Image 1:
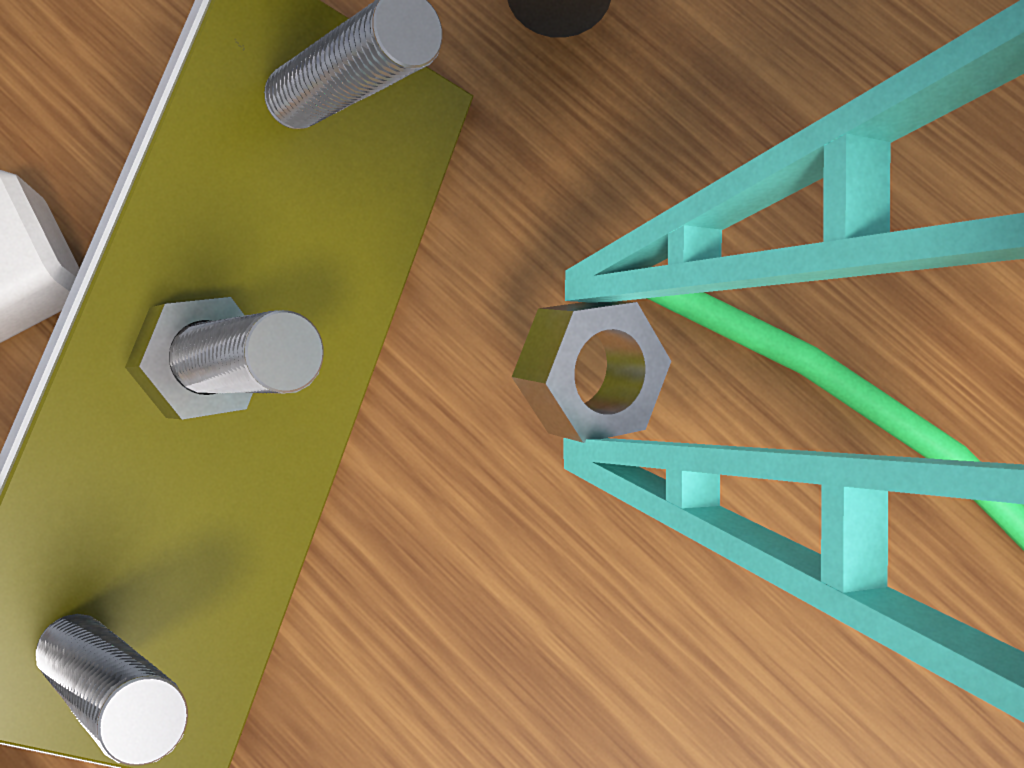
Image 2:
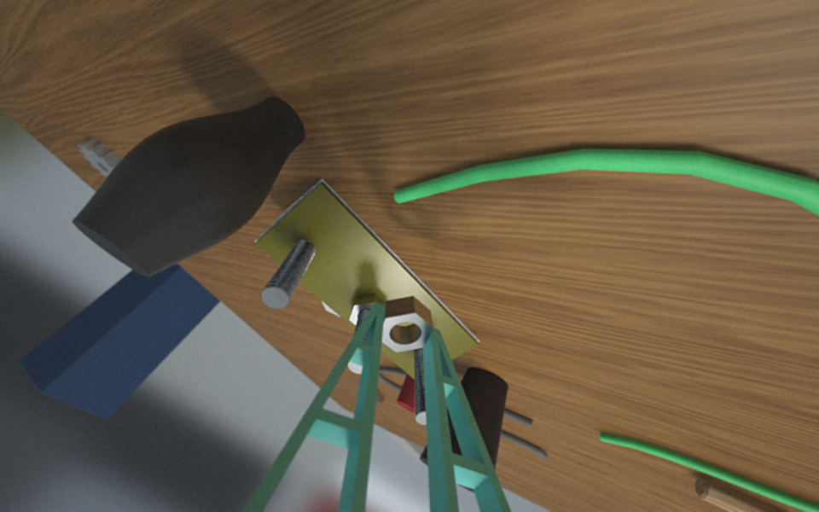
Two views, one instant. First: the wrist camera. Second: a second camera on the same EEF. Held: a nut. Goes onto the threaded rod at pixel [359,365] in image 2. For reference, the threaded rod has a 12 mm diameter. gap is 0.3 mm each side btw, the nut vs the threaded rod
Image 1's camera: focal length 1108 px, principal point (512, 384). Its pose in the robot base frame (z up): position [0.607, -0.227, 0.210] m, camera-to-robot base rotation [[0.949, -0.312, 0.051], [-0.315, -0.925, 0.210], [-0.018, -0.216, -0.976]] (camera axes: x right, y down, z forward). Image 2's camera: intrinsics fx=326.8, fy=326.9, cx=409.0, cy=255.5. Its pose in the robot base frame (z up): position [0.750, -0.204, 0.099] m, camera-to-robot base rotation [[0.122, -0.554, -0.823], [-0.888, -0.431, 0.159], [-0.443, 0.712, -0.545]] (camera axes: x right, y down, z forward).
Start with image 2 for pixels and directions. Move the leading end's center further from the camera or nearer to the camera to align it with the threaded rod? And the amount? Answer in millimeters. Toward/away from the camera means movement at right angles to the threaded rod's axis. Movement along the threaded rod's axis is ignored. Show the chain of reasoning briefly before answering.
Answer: Image 2: leading end at (404, 315), threaded rod at (359, 365)
Image 1: leading end at (573, 366), threaded rod at (285, 351)
Let g be the gap along the axis, d the offset away from image 2's camera, and s the offset to the right in image 2
s ≈ 17.2 mm
In image 2 it looks -21.8 mm out along the axis: 0.74 g + 0.68 d - 0.05 s = -21.8
In image 1 it looks 43.0 mm out along the axis: 0.35 g - 0.9 d + 0.26 s = 43.0
Solving: g = 8.1 mm, d = -39.6 mm
Answer: 39.6 mm further

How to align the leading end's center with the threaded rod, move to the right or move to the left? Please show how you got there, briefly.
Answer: Leading end at (404, 315), threaded rod at (359, 365)
Gap along the axis ≈ 8.0 mm
Pushed straight on, it lands at (404, 303)
Its miss has a component of 37.6 px to the right
Scale that way ≈ 2.18 px/mm
Offset = 37.6 / 2.18 = 17.2 mm
Answer: Left

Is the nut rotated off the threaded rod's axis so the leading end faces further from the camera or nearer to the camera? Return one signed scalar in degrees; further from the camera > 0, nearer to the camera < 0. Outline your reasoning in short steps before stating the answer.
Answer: Leading end at (404, 315)
10 mm back along its center line: (405, 333)
If it were straight, that would be at (403, 331)
The difference has a component of 1.6 px further from the camera
At about 2.01 px/mm, that's 1.6 / 2.01 = 0.8 mm
Its tail end leans asin(0.8 / 10) = 5° that way, so its leading end points nearer to the camera
Answer: -5
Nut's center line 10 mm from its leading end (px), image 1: (609, 371)
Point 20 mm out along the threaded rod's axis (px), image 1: (343, 347)
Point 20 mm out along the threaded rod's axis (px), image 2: (353, 401)
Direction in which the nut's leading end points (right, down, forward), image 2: [-0.07, -0.55, 0.83]
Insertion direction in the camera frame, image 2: [0.00, -0.47, 0.88]
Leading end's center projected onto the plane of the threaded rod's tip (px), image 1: (544, 366)
